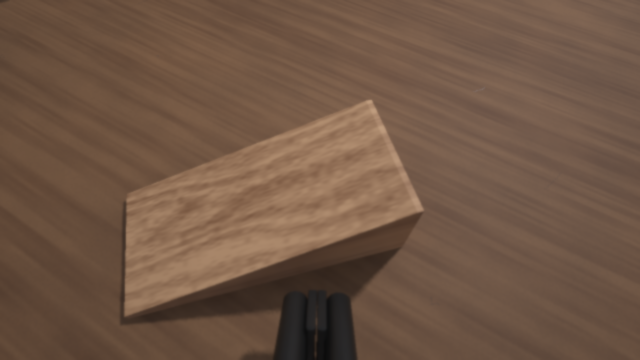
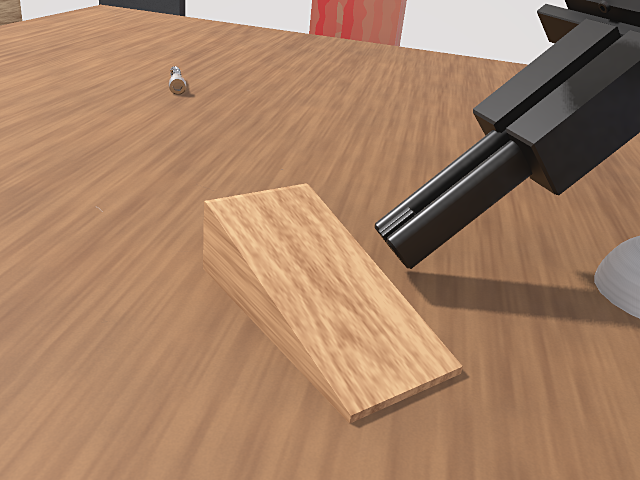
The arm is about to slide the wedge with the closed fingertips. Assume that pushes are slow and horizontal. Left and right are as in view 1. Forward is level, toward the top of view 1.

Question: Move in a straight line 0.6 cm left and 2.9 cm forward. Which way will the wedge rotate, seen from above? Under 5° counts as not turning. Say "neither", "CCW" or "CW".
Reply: neither
